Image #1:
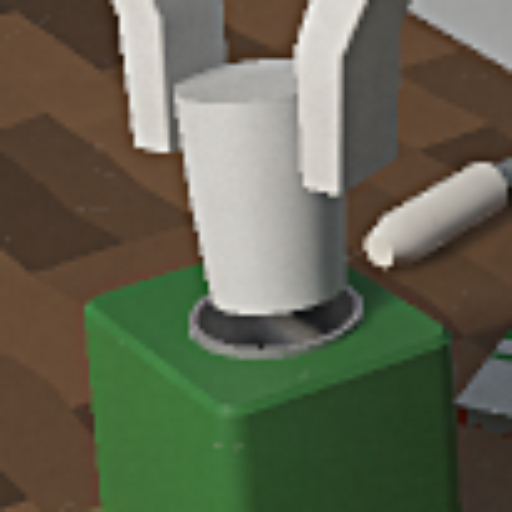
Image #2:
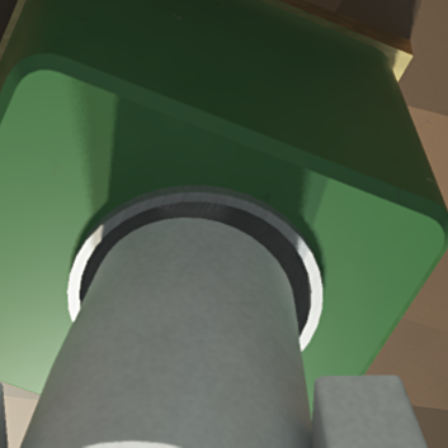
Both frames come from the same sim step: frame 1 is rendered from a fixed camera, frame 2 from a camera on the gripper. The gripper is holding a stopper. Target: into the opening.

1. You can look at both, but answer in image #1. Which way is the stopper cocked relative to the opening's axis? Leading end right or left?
right
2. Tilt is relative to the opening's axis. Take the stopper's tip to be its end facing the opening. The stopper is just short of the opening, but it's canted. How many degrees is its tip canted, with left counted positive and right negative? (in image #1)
-2°
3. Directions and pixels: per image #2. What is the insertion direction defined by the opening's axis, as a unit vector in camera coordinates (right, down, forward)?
[0.02, -0.40, 0.92]
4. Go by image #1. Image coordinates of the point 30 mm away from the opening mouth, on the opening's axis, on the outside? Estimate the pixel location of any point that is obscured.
(265,162)
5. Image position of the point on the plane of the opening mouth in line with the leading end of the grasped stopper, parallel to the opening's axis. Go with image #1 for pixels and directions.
(280,307)
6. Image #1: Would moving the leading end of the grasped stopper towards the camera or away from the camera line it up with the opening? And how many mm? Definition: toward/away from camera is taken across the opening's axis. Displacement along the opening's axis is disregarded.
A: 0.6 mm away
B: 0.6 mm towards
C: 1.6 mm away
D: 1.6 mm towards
D
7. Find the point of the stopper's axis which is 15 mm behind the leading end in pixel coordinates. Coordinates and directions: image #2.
(180,387)
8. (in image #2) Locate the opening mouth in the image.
(194,299)
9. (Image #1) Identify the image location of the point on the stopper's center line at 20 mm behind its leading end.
(267,187)
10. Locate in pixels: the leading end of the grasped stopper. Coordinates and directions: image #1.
(279,290)
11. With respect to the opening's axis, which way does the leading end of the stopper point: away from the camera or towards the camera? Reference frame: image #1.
towards
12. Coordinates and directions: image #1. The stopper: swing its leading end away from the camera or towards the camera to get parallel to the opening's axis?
away
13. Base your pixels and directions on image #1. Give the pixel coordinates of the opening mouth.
(276,311)
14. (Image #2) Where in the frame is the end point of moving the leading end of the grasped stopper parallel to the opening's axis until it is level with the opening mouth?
(192,288)
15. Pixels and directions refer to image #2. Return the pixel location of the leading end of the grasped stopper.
(192,306)
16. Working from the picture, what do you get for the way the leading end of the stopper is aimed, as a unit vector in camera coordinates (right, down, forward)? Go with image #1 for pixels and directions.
[0.09, 0.99, 0.13]
